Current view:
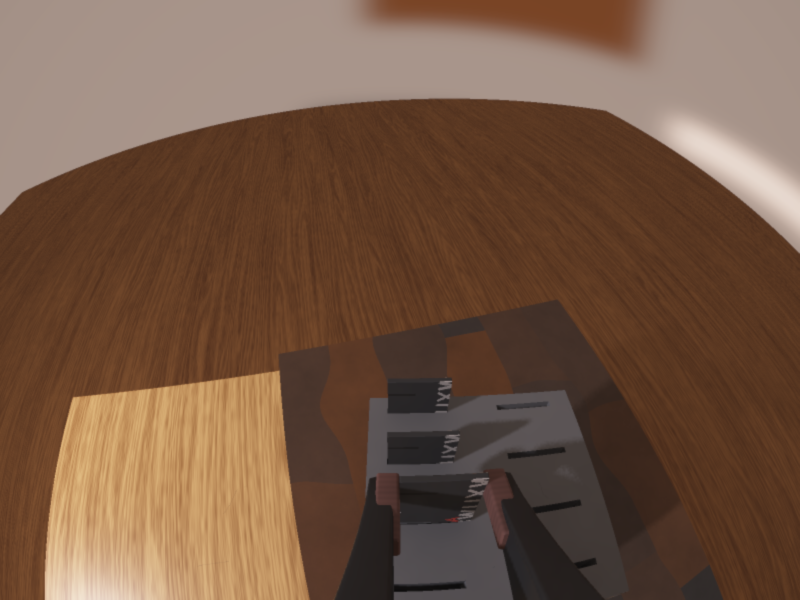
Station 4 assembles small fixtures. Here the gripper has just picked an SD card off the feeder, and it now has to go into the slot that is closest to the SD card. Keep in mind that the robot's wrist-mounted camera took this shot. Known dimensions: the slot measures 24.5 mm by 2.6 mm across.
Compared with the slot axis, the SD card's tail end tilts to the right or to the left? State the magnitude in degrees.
left, 0.7°

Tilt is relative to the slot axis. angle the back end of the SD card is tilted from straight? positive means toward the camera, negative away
-2.0°

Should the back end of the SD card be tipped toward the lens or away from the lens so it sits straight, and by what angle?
Toward the lens, 2.0°

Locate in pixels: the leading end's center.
(434, 520)

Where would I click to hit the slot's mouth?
(423, 520)

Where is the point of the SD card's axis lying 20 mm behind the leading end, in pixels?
(440, 496)

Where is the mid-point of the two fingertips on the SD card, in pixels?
(440, 480)

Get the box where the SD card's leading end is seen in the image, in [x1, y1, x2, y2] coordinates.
[398, 515, 470, 524]

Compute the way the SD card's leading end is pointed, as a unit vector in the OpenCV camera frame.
[0.01, 0.82, 0.57]

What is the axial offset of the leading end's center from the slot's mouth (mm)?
0 mm

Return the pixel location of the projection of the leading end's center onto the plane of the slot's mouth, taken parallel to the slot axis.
(434, 520)

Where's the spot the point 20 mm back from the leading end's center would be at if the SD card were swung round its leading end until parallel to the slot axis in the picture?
(441, 498)

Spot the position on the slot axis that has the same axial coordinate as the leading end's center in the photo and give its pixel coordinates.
(423, 520)
